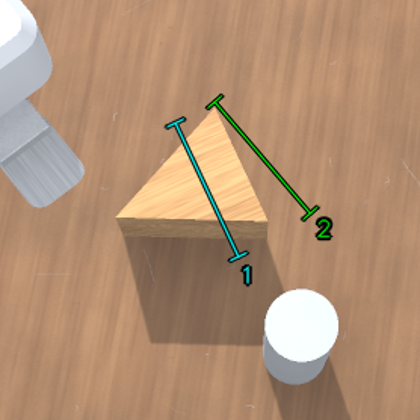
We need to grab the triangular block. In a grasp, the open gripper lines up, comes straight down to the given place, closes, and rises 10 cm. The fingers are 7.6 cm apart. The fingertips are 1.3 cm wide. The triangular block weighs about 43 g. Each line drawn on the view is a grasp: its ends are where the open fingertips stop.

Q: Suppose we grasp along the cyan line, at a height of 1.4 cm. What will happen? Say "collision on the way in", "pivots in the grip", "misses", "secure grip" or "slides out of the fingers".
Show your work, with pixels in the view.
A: Open fingertips: (175, 122) and (238, 256)
Way in: clear.
The fingers overlap it by 2.1 cm from their tips.
Width at the pads: 5.0 cm
Once gripped, the pads press on it about 25° from head-on.
Weight: about 43 g
Center of mass: (201, 192), 0.3 cm horizontally from the middle of where it's gripped
The pads can hold that.
Answer: secure grip
